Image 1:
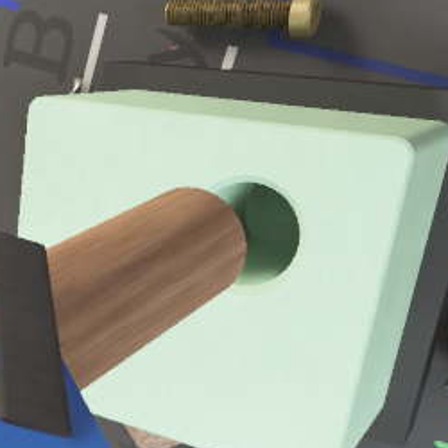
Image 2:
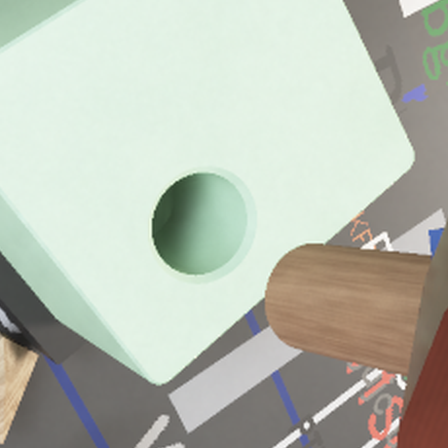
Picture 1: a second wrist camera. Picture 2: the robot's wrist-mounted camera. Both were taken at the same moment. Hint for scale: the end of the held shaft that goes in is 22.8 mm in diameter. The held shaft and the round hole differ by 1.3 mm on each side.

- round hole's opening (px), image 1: x=243, y=236
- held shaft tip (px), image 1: x=190, y=243
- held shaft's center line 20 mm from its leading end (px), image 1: x=140, y=273
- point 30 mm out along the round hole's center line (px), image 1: x=197, y=258
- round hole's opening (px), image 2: x=204, y=225
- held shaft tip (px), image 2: x=311, y=296
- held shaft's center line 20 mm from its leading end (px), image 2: x=368, y=306
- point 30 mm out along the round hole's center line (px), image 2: x=271, y=250
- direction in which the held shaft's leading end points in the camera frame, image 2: [-0.68, -0.06, 0.73]
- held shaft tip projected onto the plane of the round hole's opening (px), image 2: x=207, y=253
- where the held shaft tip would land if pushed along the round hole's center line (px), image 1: x=261, y=212

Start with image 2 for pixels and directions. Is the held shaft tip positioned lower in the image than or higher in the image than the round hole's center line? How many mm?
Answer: 6.0 mm lower

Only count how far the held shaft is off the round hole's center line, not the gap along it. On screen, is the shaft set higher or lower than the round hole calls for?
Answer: lower

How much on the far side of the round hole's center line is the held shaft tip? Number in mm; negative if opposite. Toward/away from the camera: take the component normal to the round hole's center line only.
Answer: +3.7

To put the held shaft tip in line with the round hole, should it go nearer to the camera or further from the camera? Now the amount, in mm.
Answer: 3.7 mm nearer

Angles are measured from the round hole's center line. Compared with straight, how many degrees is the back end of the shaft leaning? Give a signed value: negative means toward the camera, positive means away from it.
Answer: -4°

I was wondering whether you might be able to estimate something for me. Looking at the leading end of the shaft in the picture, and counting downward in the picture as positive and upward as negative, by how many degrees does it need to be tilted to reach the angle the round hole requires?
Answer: -7°

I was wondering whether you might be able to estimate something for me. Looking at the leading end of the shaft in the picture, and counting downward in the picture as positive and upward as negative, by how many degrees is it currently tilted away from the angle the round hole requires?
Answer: +7°

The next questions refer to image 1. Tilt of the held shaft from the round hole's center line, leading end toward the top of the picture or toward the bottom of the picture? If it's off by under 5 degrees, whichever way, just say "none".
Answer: none
